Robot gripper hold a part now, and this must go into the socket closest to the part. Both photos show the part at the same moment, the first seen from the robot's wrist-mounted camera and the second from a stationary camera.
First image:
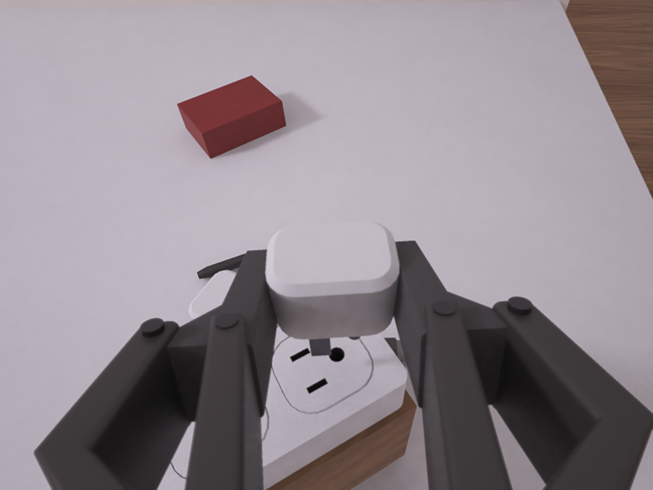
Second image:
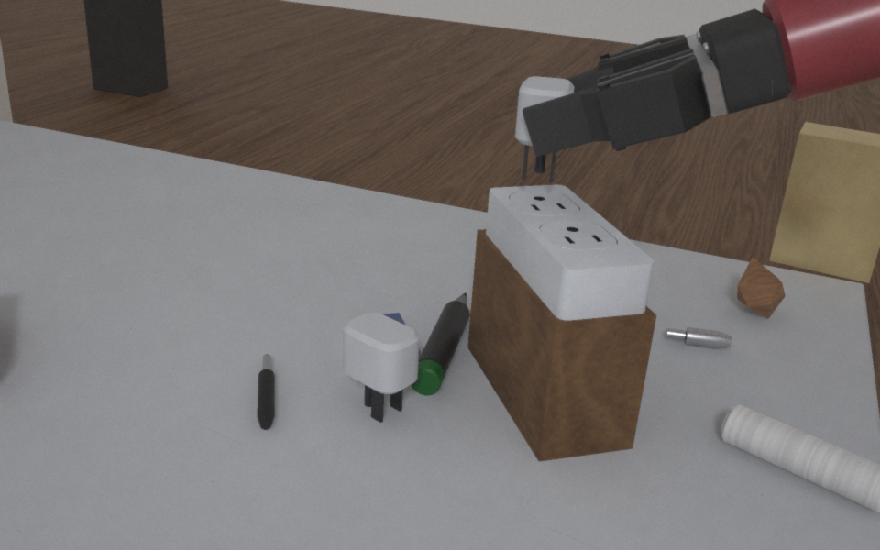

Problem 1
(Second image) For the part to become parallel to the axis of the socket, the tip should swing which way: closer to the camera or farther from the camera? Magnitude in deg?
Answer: farther, 1°
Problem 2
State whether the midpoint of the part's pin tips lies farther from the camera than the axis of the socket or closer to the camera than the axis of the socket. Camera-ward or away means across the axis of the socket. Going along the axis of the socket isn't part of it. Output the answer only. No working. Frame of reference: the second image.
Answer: farther
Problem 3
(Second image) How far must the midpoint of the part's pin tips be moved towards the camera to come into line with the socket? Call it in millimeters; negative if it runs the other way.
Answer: 6.0
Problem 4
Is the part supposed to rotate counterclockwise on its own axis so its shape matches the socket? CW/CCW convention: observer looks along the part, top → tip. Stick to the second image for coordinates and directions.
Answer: yes
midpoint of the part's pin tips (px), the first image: [336, 335]
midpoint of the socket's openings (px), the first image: [321, 362]
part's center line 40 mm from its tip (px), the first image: [331, 258]
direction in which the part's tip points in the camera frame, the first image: [0.05, 0.65, 0.76]
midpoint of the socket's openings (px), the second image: [544, 202]
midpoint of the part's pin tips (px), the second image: [538, 175]
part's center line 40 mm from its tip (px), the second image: [546, 90]
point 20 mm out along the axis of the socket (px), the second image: [548, 161]
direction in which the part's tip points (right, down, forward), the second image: [-0.05, 0.91, 0.40]
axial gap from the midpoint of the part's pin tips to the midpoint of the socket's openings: 10.8 mm
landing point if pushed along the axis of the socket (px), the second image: [536, 197]
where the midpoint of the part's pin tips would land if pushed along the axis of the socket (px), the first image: [338, 350]
